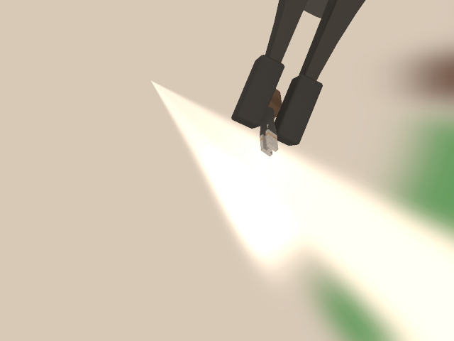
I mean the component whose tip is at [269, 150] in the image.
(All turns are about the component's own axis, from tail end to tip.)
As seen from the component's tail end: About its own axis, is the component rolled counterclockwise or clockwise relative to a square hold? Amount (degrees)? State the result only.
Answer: 15° counterclockwise
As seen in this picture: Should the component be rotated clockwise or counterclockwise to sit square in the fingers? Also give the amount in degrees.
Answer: 15° counterclockwise
